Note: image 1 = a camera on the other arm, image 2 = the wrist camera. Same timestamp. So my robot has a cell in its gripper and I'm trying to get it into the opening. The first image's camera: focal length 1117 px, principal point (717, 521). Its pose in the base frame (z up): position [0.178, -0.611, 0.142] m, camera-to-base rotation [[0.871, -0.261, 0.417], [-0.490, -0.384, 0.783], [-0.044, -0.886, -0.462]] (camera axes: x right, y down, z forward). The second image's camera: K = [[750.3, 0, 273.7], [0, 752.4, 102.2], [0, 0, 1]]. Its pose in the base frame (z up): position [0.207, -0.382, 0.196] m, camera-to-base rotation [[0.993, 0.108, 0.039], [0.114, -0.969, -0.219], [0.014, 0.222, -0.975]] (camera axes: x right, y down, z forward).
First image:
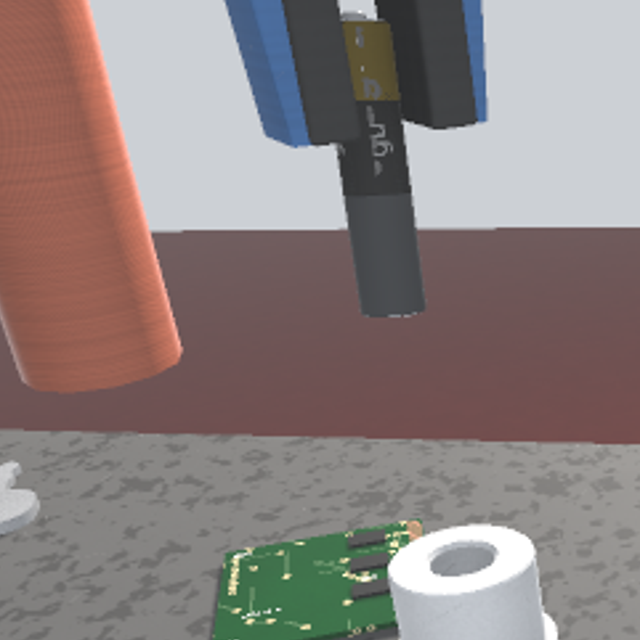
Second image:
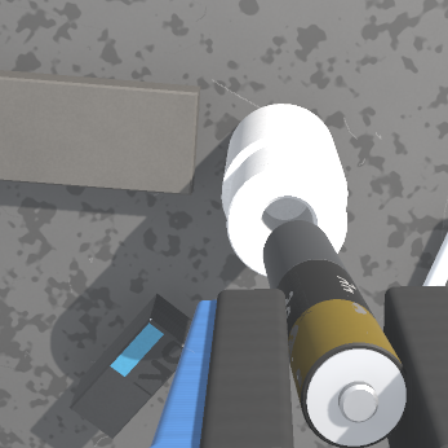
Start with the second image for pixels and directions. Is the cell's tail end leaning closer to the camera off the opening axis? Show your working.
If it were straight, the cell would be seen about 24° from end-on
It's seen about 19° from end-on
Its tail end leans 24 - 19 = 5° closer to the camera, so its leading end points farther from the camera
=> yes
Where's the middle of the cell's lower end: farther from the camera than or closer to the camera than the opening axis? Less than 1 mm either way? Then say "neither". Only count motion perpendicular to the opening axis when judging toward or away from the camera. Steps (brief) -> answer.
The second image: leading end at (296, 253), opening at (287, 224)
The first image: leading end at (394, 313), opening at (461, 557)
Let g be the gap along the axis, d the offset away from the second image's camera, and s the offset to the right in the second image
s ≈ 1.3 mm
In the second image it looks 4.3 mm out along the axis: 0.38 g + 0.93 d - 0.01 s = 4.3
In the first image it looks 41.6 mm out along the axis: 0.88 g - 0.42 d + 0.2 s = 41.6
Solving: g = 41.2 mm, d = -12.2 mm
=> closer
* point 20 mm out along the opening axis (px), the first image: (443, 452)
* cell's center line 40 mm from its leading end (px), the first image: (357, 50)
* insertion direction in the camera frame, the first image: [0.04, 0.89, 0.46]
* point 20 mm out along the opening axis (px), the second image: (290, 266)
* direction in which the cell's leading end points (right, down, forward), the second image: [-0.10, -0.11, 0.99]
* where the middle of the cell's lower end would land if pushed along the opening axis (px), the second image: (288, 169)
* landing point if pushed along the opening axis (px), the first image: (434, 532)
